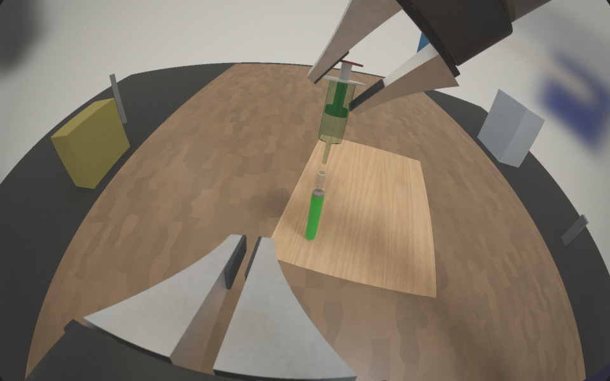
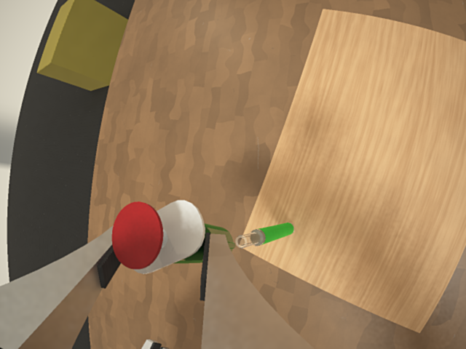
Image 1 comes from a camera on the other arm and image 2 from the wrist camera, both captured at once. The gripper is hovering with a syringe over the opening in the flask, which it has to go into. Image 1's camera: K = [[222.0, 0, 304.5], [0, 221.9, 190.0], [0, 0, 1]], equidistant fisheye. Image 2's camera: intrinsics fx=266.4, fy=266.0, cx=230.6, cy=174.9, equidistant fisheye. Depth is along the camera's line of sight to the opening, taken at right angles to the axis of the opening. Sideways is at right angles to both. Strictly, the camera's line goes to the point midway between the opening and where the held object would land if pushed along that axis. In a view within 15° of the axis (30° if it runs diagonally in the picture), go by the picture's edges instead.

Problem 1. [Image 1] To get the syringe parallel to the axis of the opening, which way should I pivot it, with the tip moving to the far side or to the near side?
far side
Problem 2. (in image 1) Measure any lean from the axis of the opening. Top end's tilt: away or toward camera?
away
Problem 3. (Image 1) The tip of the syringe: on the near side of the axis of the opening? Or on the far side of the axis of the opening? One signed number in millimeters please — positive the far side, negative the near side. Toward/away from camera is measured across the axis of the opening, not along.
-1.1
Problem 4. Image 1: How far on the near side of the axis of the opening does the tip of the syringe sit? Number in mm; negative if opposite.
+1.1
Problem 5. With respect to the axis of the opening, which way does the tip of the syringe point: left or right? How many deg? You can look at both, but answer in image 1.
3° left
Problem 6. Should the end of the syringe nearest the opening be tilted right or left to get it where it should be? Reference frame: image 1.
right
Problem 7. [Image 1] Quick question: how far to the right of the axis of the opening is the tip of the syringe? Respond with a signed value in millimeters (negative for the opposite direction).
+0.2
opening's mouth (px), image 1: (322, 172)
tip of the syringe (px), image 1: (324, 163)
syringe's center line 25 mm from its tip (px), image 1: (330, 137)
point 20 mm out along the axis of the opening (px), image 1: (325, 155)
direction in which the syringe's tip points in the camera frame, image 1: [-0.17, 0.82, 0.55]
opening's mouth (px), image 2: (241, 241)
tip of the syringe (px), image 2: (232, 245)
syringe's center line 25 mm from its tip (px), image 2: (215, 244)
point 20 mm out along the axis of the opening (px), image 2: (226, 245)
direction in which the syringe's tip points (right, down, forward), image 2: [0.40, 0.27, 0.88]
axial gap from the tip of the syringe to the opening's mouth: 11.7 mm
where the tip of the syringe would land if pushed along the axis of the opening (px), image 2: (241, 243)
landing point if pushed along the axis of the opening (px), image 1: (322, 173)
